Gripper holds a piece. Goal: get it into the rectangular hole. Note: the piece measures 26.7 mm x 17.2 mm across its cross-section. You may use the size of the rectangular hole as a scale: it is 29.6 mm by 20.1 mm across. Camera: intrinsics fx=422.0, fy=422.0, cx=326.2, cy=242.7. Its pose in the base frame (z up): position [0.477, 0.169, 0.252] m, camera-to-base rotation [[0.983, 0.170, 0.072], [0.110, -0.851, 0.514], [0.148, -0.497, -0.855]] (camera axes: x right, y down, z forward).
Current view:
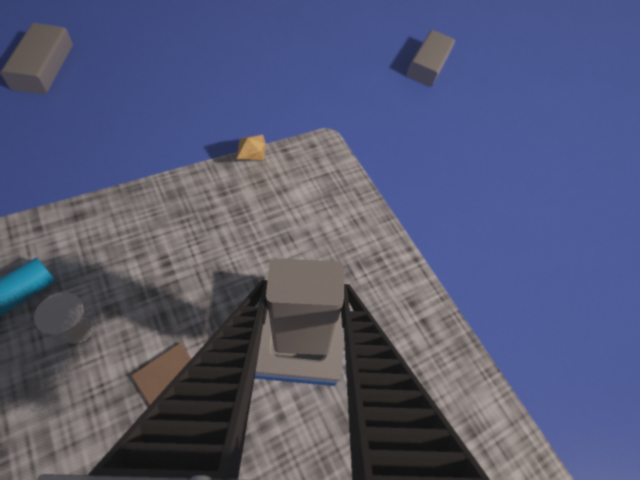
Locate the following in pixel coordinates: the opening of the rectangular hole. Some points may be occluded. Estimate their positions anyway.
(299, 339)

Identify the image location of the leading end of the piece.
(303, 335)

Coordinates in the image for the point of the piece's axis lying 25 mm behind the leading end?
(304, 316)

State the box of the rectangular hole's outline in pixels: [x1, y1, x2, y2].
[270, 318, 327, 360]

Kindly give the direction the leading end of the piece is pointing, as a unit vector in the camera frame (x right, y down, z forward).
[-0.06, 0.51, 0.86]

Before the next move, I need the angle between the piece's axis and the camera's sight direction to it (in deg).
19

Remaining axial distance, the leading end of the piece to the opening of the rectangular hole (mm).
Hard to tell from nearly end-on: probably 24 to 49 mm. A side view would help.

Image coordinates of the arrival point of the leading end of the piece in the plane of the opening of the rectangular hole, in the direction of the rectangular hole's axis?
(297, 347)

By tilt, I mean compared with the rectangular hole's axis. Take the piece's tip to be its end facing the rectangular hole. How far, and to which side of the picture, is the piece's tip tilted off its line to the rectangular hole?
4° to the right

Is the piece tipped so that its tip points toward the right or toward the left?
Its tip points toward the right.

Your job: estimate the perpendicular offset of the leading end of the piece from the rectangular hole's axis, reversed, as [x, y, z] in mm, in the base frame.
[0.4, 4.6, 0.5]

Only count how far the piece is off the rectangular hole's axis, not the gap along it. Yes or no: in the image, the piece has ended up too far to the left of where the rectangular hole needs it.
Yes

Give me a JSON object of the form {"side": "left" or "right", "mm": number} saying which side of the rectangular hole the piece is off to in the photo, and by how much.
{"side": "left", "mm": 1.0}

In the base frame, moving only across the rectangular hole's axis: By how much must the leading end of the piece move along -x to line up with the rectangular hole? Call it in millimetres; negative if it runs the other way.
-0.4

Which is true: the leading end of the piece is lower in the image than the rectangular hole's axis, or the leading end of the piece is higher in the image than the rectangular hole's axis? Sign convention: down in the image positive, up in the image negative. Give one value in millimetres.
4.5

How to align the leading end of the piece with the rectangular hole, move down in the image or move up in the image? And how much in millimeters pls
4.5 mm up

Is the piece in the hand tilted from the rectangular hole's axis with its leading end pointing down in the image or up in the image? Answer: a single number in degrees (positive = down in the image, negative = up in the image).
8

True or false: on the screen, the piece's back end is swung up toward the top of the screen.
True

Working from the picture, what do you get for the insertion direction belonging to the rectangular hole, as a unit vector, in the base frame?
[-0.01, 0.12, -0.99]

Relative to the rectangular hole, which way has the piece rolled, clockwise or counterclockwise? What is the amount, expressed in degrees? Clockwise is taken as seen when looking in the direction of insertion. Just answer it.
2° counterclockwise

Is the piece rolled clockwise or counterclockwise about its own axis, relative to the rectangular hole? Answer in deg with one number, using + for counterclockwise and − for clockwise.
2
